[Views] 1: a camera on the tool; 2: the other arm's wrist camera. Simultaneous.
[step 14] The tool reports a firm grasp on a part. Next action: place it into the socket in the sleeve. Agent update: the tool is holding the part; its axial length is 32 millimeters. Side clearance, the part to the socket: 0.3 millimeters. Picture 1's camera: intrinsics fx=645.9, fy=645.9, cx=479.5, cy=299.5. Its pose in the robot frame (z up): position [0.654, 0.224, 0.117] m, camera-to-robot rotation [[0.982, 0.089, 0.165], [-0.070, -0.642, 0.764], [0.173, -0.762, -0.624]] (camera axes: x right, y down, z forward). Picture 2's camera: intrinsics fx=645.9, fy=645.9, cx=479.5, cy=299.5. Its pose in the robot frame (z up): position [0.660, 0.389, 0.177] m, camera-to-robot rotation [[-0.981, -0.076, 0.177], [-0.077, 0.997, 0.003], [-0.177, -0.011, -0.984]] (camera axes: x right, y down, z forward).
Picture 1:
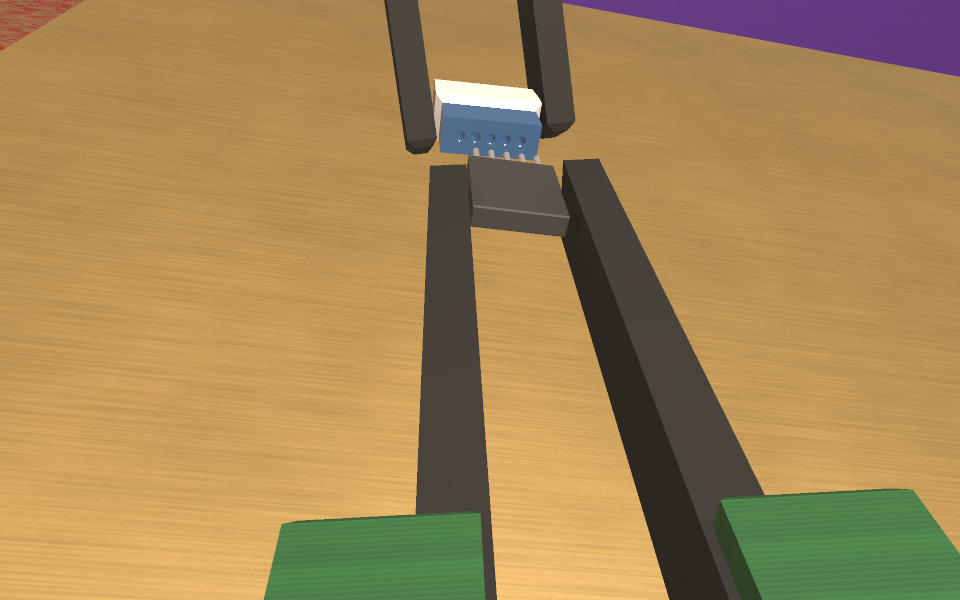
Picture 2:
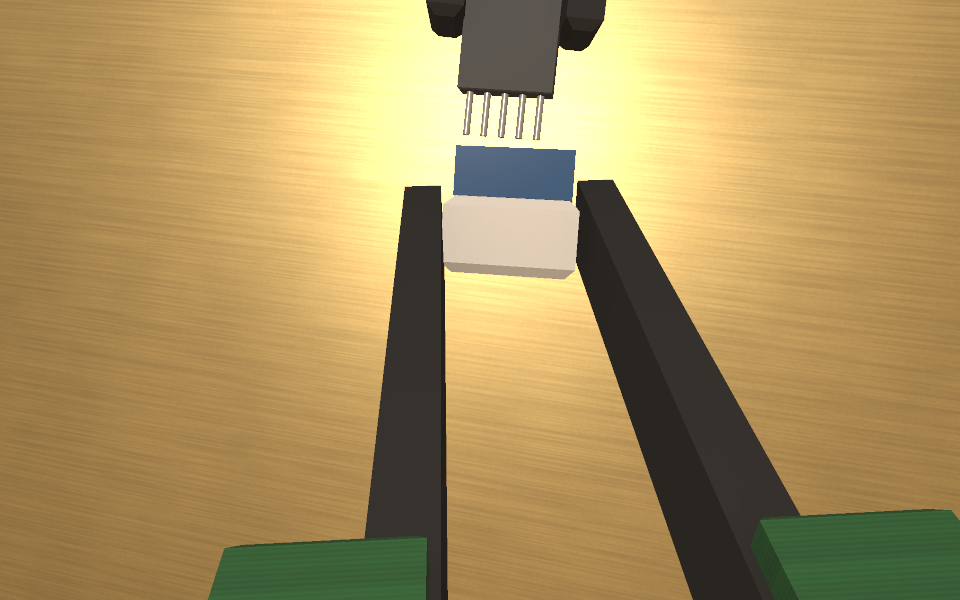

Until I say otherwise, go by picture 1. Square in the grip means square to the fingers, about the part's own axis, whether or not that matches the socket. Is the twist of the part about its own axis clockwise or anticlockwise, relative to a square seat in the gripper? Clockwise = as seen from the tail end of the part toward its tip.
Clockwise
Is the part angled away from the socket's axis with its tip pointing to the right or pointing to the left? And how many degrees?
2° right
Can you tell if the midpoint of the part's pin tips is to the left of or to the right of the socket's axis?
Right
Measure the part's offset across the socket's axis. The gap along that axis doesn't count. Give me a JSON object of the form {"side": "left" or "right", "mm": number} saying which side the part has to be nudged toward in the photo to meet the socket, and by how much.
{"side": "left", "mm": 2}
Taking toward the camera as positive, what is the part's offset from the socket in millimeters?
-3 mm
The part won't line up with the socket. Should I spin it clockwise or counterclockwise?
Spin it 2° counterclockwise.
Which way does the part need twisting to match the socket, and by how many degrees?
Counterclockwise, 2°
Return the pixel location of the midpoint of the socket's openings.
(490, 139)
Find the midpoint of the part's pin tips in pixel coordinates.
(506, 154)
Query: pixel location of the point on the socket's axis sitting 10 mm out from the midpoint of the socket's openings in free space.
(495, 156)
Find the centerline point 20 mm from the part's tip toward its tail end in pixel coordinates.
(514, 193)
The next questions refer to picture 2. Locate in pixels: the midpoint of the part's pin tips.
(500, 137)
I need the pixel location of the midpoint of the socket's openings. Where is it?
(517, 150)
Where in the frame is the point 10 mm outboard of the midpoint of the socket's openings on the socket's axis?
(520, 98)
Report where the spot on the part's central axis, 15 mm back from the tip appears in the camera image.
(508, 59)
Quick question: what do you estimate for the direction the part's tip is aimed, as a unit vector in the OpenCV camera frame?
[-0.10, 0.99, 0.09]
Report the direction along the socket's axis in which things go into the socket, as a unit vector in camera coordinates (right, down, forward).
[-0.06, 0.99, 0.09]
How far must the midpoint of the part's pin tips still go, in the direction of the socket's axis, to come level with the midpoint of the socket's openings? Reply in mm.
3 mm
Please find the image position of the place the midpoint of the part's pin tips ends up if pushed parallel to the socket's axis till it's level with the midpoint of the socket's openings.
(500, 151)
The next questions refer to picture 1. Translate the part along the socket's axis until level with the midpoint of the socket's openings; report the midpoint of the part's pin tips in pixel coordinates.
(504, 149)
